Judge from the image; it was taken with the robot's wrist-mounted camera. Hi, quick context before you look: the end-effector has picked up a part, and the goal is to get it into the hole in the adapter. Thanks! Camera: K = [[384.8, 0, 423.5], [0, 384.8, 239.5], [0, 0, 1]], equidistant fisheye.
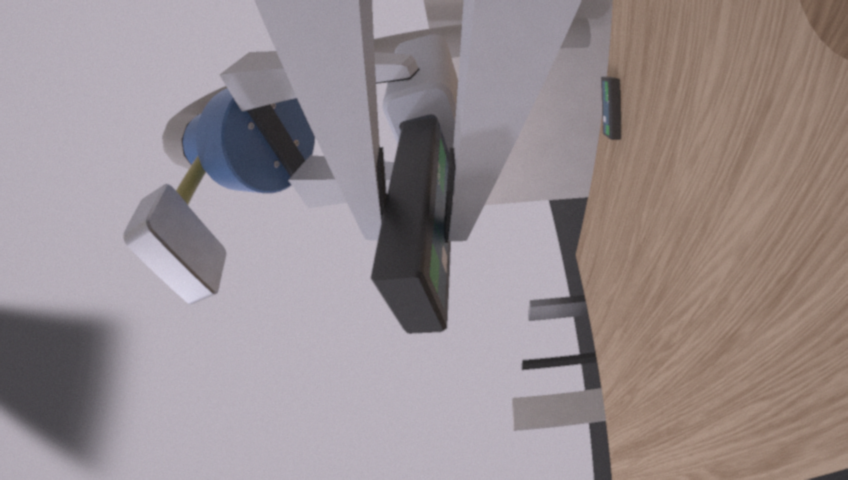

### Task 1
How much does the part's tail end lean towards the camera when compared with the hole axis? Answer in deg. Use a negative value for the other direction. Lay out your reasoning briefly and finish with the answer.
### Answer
If it were straight, the part would be seen about 35° from end-on
It's seen about 37° from end-on
Its tail end leans 37 - 35 = 2° farther from the camera, so its tip points closer to the camera
So: -2

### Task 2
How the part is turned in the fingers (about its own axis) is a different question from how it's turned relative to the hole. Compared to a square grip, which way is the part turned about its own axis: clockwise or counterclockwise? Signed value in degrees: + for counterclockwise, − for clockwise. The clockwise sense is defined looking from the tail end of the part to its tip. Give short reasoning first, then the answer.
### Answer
Across its tip, its midline runs from (414, 154) to (443, 149)
Square in the fingers, that would run from (414, 151) to (443, 152)
So it's rolled about 16° counterclockwise
So: 16

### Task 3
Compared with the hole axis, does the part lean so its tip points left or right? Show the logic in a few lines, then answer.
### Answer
Tip at (428, 151)
50 mm back along its center line: (419, 233)
If it were straight, that would be at (427, 231)
The difference has a component of 7.7 px left
At about 2.75 px/mm, that's 7.7 / 2.75 = 2.8 mm
Its tail end leans asin(2.8 / 50) = 3° that way, so its tip points right
So: Right

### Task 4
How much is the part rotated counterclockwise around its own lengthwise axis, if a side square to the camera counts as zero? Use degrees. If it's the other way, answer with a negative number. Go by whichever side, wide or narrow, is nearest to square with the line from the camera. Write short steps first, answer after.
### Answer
Across its tip, its midline runs from (414, 154) to (443, 149)
Square to the camera, that would run from (414, 150) to (443, 153)
So it's rolled about 19° counterclockwise
So: 19

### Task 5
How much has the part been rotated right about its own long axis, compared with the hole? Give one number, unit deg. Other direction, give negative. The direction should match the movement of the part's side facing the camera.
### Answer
2

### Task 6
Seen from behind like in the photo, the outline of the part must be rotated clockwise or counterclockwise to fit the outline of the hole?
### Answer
counterclockwise
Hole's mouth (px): (428, 151)
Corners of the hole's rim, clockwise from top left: (397, 122), (435, 112), (457, 178), (423, 185)
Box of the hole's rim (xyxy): [397, 112, 457, 185]
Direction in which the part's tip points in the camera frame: [0.07, -0.76, 0.65]
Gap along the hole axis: 0.7 mm
